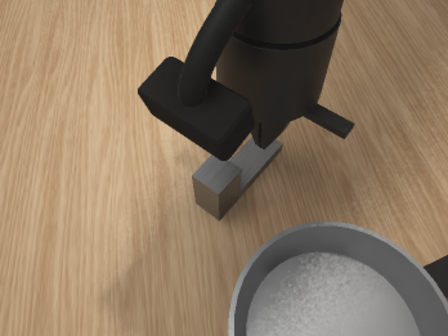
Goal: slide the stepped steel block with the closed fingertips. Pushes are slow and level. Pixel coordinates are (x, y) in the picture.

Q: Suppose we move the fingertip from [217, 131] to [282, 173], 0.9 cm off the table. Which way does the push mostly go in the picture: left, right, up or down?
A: right

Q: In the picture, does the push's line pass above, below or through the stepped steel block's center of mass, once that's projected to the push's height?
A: Above it

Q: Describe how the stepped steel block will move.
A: It slides, and turns clockwise by about 50° (seen from above).
